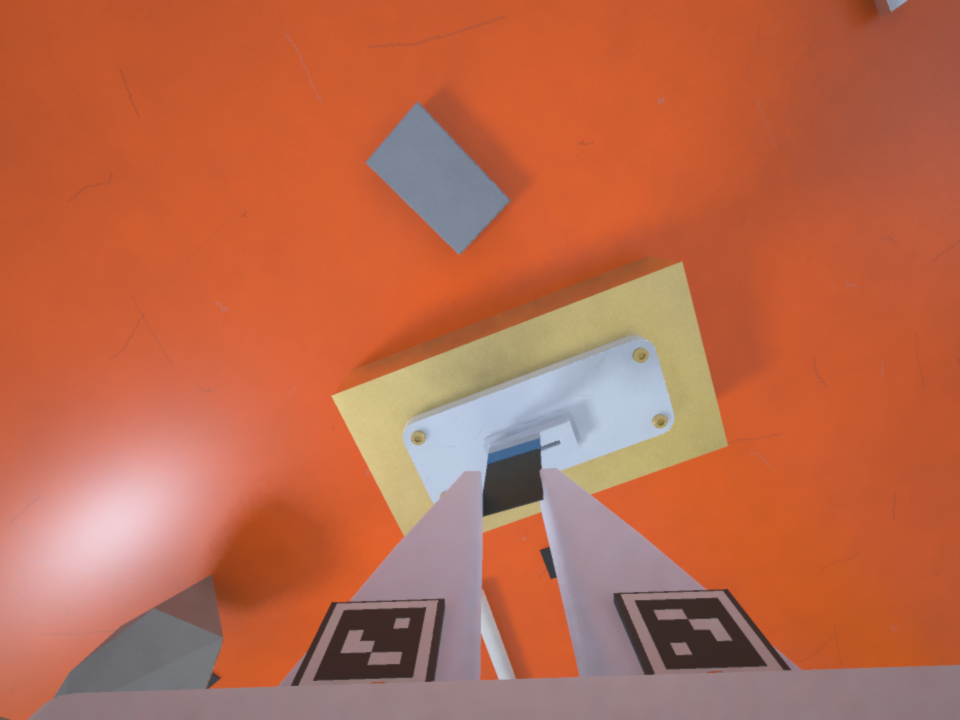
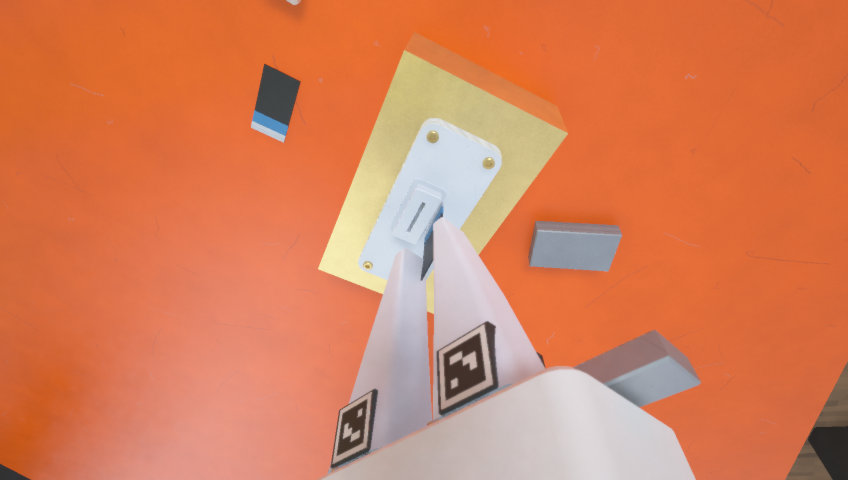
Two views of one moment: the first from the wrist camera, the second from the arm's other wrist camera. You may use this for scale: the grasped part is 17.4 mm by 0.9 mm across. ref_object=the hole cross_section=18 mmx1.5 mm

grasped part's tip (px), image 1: (514, 441)
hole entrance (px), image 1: (534, 451)
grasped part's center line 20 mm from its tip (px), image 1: (512, 475)
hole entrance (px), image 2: (415, 218)
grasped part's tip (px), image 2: (434, 218)
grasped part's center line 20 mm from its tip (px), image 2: (432, 242)
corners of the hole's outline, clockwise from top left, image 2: (422, 202), (425, 204), (409, 233), (406, 231)
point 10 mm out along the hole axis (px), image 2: (412, 231)
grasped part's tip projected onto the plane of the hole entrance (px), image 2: (434, 216)
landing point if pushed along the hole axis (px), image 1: (513, 438)
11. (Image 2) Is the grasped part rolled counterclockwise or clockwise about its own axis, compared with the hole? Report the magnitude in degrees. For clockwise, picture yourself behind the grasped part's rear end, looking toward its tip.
1° counterclockwise
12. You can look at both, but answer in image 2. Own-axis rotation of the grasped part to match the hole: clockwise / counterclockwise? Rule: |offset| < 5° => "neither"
neither
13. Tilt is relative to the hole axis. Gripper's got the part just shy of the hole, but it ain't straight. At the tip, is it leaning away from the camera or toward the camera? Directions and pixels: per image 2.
Away
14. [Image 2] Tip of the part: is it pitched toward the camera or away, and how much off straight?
Away, 8°
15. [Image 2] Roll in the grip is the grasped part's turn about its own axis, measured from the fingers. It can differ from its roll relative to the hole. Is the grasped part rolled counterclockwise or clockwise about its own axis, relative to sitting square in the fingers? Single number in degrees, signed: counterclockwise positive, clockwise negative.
20
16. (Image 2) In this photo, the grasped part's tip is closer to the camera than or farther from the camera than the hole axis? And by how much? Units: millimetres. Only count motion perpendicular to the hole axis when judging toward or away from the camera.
2.9 mm closer
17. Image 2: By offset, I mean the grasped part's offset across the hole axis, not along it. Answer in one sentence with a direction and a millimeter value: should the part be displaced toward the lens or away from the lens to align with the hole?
It should be displaced 2.9 mm away from the lens.
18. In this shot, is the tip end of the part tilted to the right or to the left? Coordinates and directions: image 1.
It's tilted to the right.
